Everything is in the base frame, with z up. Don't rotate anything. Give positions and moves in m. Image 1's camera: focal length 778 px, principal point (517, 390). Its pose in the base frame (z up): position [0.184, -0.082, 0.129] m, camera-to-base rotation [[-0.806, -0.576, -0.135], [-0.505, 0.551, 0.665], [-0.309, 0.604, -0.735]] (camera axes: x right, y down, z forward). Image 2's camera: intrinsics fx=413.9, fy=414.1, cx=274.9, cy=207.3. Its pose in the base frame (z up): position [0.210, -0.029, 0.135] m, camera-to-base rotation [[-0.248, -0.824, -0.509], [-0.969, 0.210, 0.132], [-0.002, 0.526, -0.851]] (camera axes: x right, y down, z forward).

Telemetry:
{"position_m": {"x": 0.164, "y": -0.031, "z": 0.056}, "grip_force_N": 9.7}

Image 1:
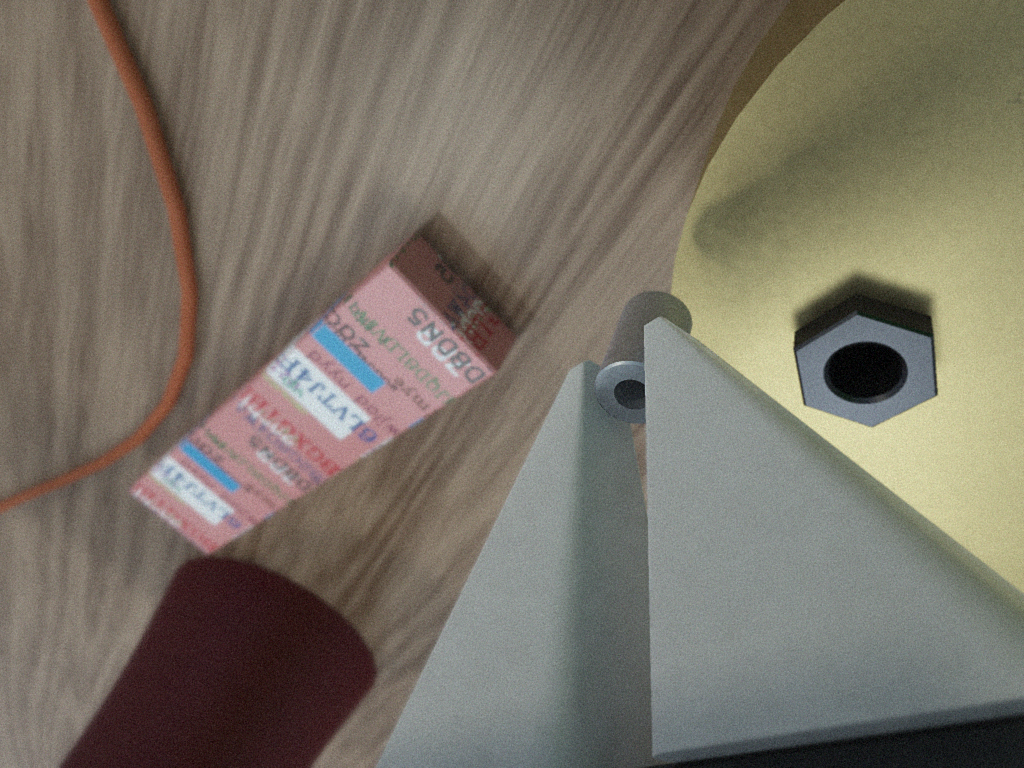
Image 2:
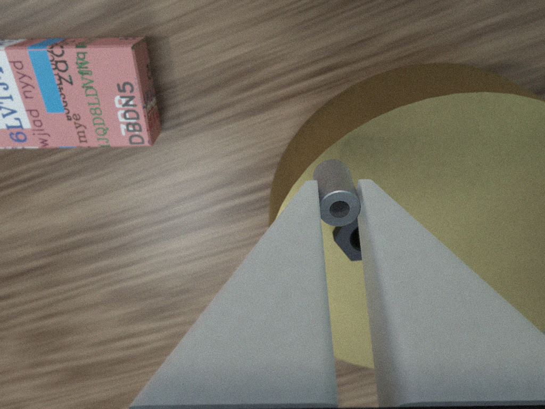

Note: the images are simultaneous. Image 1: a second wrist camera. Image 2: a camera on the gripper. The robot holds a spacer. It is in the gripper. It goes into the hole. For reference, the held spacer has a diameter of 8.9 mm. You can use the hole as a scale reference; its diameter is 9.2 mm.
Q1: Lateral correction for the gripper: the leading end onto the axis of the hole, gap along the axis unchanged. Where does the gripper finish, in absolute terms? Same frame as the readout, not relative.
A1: {"x": 0.136, "y": -0.038, "z": 0.056}
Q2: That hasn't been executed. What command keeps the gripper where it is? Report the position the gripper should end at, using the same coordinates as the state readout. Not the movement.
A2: {"x": 0.164, "y": -0.031, "z": 0.056}
